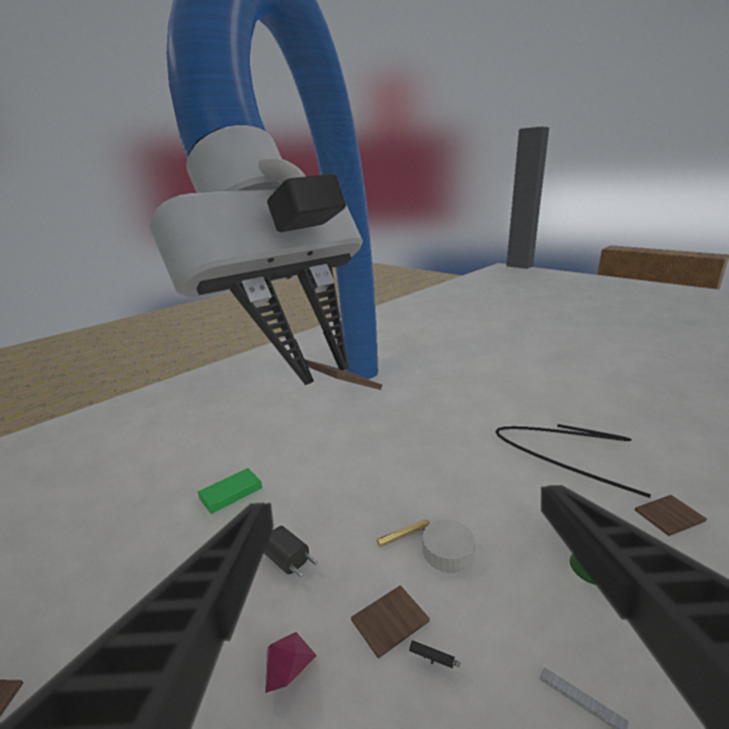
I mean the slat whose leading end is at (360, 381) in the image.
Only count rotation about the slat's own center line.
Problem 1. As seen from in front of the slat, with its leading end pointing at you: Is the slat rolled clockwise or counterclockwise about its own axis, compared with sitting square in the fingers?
Clockwise
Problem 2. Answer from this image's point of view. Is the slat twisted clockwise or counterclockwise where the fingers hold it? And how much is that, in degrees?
Clockwise, 30°
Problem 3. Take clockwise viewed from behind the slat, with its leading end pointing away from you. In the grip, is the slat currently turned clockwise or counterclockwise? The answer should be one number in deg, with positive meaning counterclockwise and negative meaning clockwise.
30
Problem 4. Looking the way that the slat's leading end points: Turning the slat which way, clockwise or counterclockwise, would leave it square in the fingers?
Clockwise
